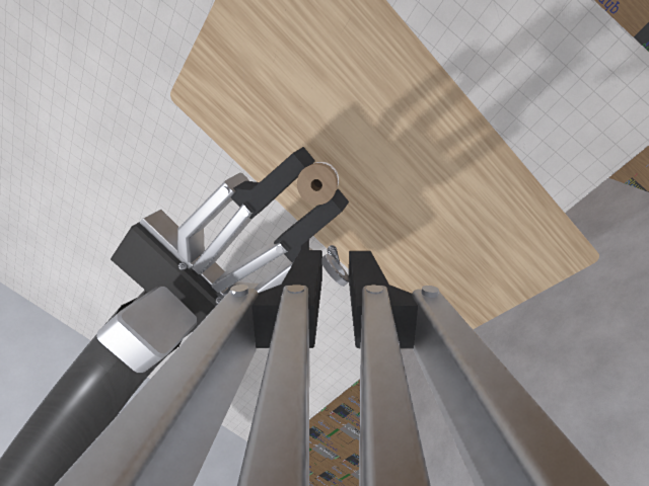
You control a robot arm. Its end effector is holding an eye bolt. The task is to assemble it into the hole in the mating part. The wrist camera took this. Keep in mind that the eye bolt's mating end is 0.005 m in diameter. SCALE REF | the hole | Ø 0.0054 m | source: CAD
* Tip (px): [331, 249]
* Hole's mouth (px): [316, 185]
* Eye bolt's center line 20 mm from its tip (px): [335, 266]
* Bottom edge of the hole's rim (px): [316, 191]
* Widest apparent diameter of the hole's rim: 12 px
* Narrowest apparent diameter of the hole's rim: 12 px
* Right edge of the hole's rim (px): [322, 185]
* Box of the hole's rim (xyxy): [310, 179, 322, 191]
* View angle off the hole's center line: 10 degrees
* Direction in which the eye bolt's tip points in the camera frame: [-0.09, -0.39, 0.92]
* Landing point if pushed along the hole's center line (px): [332, 249]
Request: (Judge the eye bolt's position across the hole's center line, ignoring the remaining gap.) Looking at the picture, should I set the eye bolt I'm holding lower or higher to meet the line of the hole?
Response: higher
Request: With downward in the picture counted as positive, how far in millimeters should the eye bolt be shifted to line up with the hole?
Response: -31 mm
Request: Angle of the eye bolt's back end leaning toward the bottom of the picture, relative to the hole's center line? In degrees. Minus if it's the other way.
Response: 2
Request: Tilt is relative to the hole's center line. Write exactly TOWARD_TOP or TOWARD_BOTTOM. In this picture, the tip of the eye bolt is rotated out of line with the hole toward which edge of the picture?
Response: TOWARD_TOP
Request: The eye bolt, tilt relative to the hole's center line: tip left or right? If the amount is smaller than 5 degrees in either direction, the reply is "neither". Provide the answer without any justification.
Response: Left
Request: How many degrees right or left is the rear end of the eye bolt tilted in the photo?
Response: 8° right.
